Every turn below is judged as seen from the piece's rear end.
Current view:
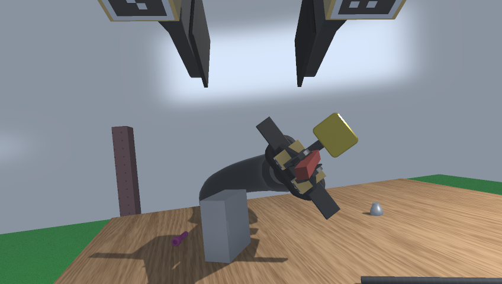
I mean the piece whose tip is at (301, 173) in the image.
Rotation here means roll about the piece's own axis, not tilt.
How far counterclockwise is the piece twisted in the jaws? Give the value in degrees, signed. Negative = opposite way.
25
